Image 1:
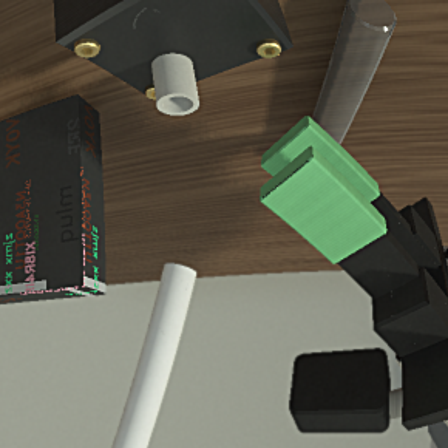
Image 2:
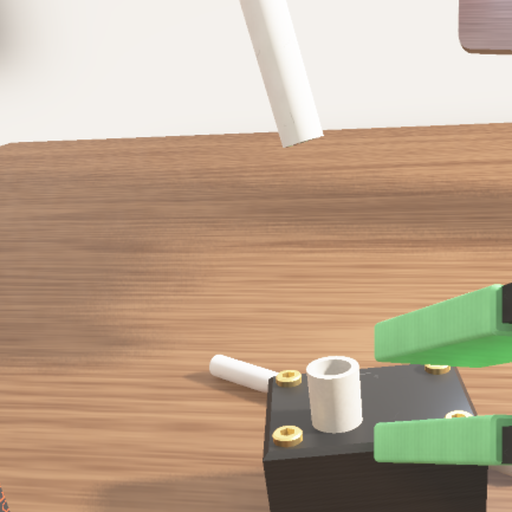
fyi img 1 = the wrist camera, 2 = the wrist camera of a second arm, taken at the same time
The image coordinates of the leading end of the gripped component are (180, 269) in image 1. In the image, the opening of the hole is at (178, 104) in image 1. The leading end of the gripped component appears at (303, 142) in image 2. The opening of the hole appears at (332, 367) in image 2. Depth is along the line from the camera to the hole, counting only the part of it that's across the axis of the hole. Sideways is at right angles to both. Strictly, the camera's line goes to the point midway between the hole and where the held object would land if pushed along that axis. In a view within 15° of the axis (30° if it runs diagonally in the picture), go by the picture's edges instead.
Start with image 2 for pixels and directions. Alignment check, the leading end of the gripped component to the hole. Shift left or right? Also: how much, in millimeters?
1.9 mm right
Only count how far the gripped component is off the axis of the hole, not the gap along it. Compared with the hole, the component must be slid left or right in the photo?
Right
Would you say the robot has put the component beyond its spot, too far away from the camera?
Yes
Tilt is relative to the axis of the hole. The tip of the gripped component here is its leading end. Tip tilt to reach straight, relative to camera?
11° away from the camera.
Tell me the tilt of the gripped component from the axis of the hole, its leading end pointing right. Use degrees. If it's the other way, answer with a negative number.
12
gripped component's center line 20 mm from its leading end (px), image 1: (158, 351)
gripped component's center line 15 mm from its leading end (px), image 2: (278, 54)
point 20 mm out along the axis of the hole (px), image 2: (324, 276)
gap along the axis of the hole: 45.0 mm
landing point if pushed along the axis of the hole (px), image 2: (323, 362)
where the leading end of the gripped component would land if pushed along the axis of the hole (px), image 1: (166, 103)
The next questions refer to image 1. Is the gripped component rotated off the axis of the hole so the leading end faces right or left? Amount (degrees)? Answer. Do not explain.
16° right
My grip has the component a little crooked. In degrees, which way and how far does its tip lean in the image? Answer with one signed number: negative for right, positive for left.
-16°
